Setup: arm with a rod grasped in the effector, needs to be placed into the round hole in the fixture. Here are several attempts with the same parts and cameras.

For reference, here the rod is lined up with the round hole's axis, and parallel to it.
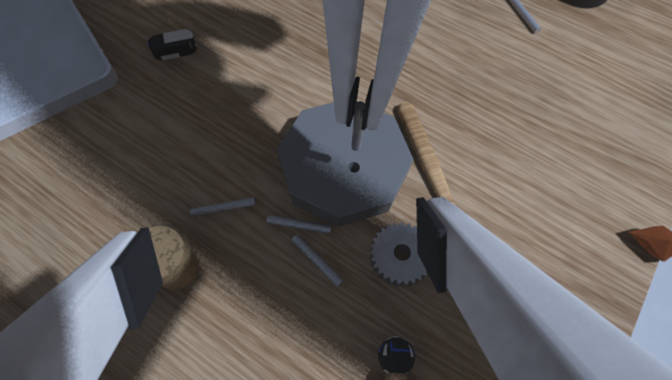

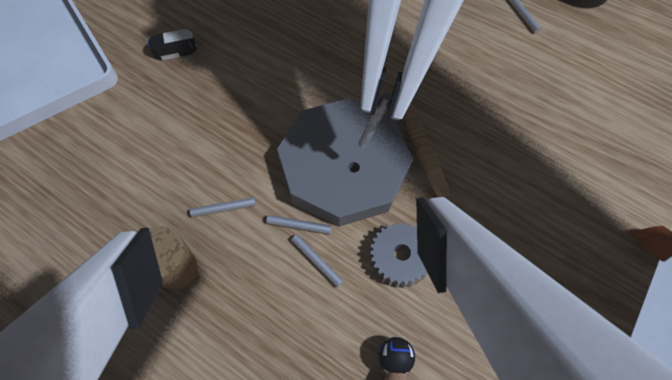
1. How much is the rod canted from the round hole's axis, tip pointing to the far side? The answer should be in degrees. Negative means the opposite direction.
-10

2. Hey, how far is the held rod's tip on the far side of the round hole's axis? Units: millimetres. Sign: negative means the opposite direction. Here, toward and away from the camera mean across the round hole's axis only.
2.6

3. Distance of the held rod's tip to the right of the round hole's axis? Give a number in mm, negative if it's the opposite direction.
3.7
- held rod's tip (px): [362, 144]

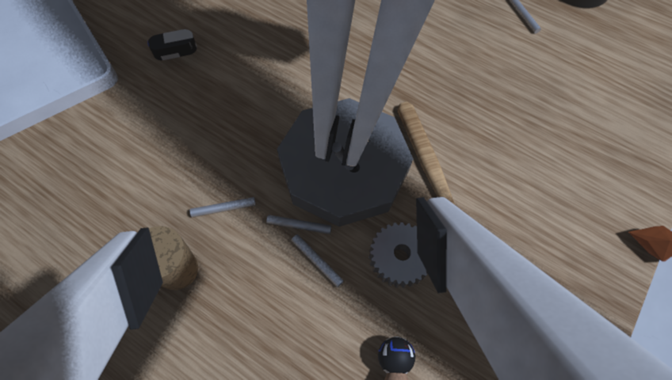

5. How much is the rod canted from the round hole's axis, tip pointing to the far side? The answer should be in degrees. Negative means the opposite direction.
14

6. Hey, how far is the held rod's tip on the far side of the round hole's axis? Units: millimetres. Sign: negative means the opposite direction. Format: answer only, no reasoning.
-3.5

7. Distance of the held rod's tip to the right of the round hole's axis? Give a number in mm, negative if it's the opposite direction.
-2.8
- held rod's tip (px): [349, 165]

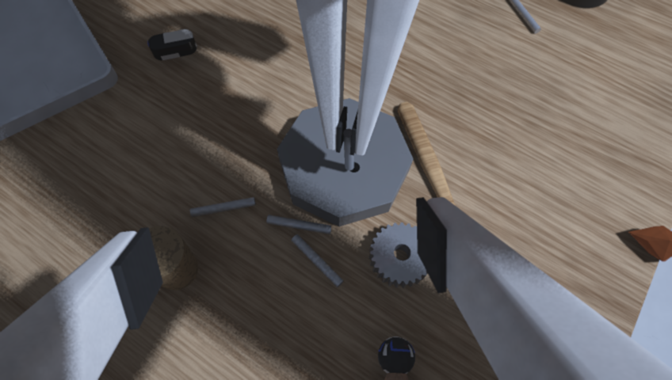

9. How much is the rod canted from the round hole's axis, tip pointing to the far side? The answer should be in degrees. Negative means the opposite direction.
2

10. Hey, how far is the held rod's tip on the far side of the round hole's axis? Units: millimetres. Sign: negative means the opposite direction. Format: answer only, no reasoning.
-2.2

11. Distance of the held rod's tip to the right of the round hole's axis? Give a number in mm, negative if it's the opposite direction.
-2.9
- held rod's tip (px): [349, 166]

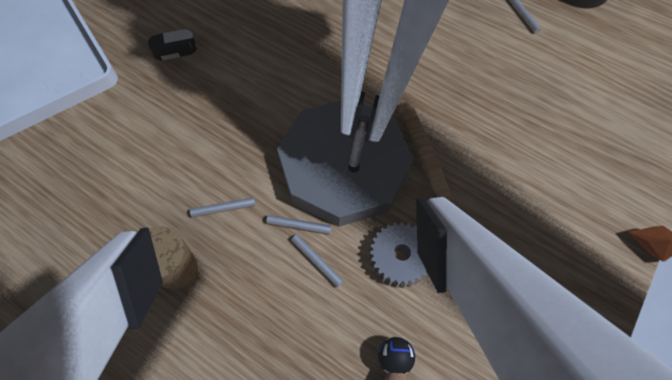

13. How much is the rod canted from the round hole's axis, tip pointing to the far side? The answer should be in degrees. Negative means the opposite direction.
-9

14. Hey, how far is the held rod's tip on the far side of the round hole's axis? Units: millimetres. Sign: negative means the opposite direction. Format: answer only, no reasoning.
-3.2

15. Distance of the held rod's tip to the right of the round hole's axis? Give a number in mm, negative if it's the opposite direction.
-0.5
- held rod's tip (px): [353, 163]

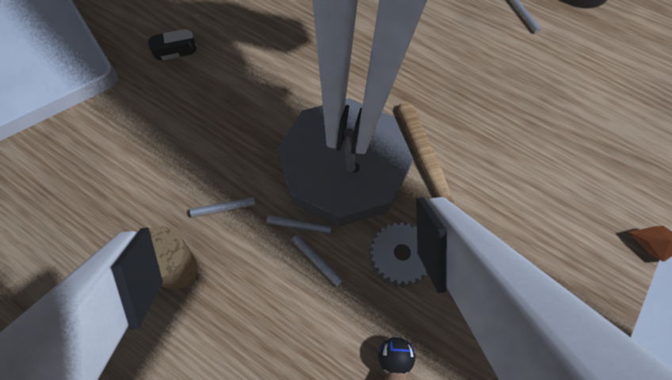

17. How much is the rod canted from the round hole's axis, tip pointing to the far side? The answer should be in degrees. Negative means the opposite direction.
-1

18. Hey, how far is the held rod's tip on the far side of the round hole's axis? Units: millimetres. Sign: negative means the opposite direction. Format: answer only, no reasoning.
-3.3

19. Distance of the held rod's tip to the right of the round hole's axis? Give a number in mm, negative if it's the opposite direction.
-1.9
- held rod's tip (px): [350, 168]

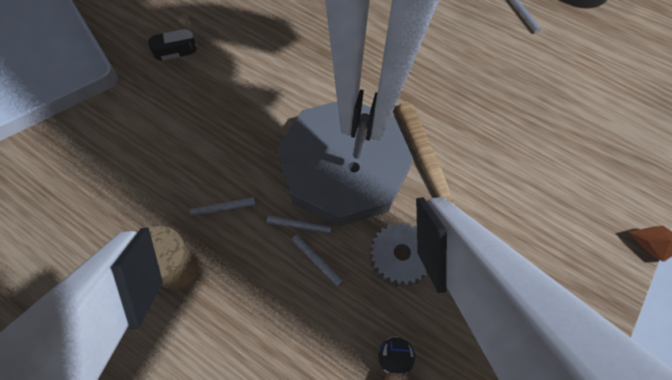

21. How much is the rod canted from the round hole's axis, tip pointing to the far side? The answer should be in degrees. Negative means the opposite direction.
0

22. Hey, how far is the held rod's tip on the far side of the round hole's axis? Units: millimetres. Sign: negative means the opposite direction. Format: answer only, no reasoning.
0.8

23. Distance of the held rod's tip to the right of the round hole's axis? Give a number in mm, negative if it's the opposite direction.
1.3
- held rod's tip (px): [357, 154]
